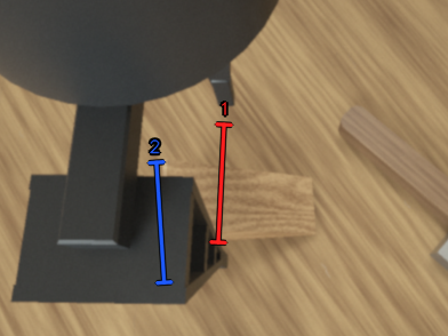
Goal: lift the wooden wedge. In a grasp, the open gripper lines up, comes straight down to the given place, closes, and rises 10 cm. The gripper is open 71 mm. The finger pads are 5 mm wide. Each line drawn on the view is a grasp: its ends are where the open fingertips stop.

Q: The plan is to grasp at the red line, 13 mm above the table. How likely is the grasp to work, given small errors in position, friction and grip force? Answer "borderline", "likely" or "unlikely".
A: likely
